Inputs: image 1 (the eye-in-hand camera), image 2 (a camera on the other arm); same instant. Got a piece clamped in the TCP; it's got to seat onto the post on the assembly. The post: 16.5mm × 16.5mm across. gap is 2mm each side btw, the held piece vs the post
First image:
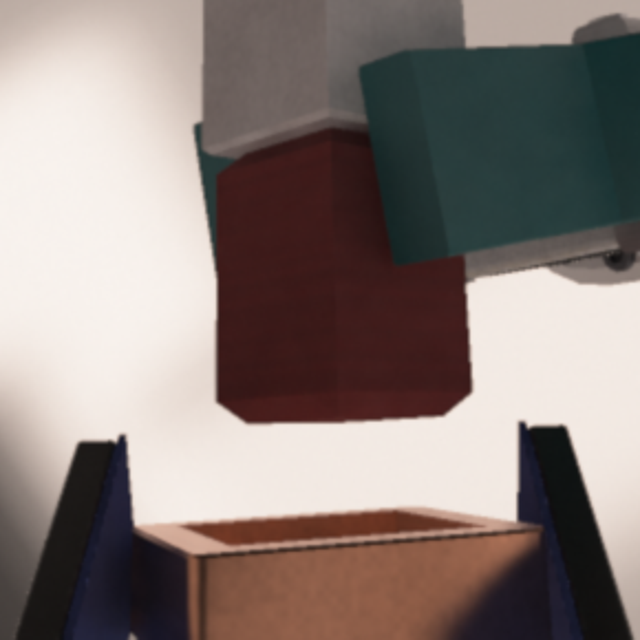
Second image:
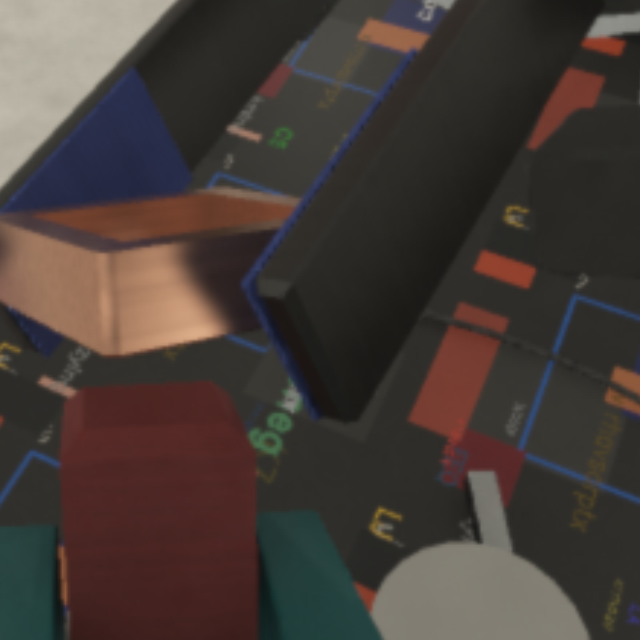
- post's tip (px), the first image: [344, 420]
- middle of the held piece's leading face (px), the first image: [323, 525]
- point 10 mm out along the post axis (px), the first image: [348, 542]
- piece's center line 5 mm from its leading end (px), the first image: [325, 592]
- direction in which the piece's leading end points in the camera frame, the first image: [-0.04, -0.95, 0.31]
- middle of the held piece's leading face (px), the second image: [177, 300]
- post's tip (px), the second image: [151, 403]
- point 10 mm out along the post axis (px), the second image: [147, 296]
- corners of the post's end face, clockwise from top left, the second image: [83, 387], [210, 381], [228, 421], [82, 429]
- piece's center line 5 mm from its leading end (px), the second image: [174, 249]
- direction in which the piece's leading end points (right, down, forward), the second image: [0.06, 0.97, 0.25]
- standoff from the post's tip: 8.3 mm
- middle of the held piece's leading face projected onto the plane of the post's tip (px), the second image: [179, 384]
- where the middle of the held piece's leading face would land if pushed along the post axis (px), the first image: [321, 419]
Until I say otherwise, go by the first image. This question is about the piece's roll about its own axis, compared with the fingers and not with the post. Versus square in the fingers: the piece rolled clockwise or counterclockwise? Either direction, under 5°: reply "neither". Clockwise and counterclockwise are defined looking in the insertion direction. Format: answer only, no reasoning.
clockwise
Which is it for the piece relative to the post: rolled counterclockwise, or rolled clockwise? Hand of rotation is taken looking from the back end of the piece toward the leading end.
counterclockwise
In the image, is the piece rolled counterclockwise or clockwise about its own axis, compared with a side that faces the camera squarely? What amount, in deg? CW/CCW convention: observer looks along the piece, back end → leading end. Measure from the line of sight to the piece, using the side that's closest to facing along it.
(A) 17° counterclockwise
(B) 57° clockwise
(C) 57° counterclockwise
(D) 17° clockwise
D
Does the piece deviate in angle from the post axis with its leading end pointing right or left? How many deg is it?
0°
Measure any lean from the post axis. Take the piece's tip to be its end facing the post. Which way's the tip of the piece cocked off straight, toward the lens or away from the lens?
Toward
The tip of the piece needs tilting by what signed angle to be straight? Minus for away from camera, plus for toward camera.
-2°
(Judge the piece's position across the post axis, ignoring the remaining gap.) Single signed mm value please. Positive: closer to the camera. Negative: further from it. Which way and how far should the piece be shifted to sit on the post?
-6.0
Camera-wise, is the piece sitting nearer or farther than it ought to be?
nearer
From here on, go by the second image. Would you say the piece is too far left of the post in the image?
No
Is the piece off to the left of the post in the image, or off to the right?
It's off to the right.
